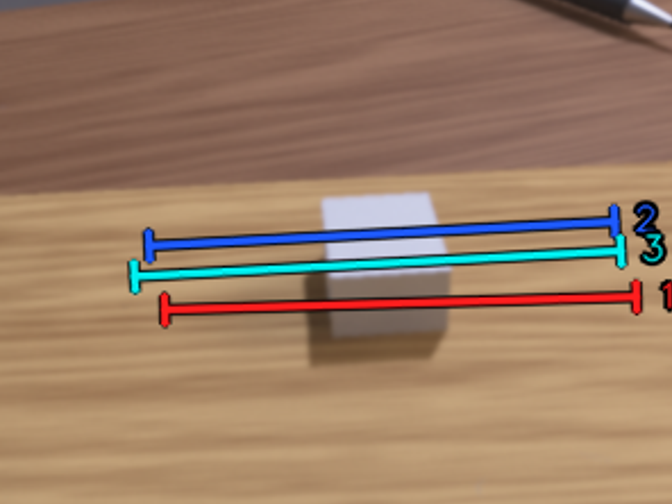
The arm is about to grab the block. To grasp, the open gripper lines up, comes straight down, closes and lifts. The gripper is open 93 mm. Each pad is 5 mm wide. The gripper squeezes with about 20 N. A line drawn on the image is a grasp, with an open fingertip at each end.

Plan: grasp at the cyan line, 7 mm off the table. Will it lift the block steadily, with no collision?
Yes.
